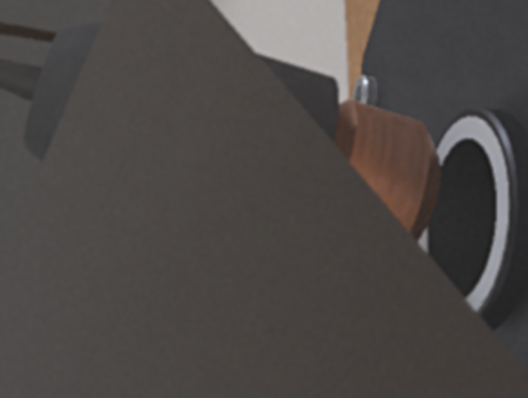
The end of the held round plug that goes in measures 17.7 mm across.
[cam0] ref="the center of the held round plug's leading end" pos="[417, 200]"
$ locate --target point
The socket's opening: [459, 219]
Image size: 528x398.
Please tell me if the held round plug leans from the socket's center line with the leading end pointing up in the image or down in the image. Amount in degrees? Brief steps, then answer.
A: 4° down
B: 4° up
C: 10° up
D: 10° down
Leading end at [417, 200]
30 mm back along its center line: [168, 126]
If it were straight, that would be at [159, 174]
The difference has a component of 49.0 px up in the image
At about 9.1 px/mm, that's 49.0 / 9.1 = 5.4 mm
Its tail end leans asin(5.4 / 30) = 10° that way, so its leading end points down in the image
Answer: D
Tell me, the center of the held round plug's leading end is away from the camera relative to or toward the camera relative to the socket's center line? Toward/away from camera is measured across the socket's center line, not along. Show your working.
Leading end at [417, 200], socket at [459, 219]
Gap along the axis ≈ 3.0 mm
Pushed straight in, it lands at [440, 202]
Its miss has a component of 20.9 px away from the camera
Scale that way ≈ 3.58 px/mm
Offset = 20.9 / 3.58 = 5.8 mm
Answer: away
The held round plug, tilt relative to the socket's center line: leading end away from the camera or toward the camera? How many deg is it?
toward, 2°
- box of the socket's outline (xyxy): [427, 138, 497, 302]
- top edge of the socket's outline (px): [466, 137]
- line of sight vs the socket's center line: 65°
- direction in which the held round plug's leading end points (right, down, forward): [0.95, 0.30, 0.01]
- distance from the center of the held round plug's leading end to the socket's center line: 6.1 mm
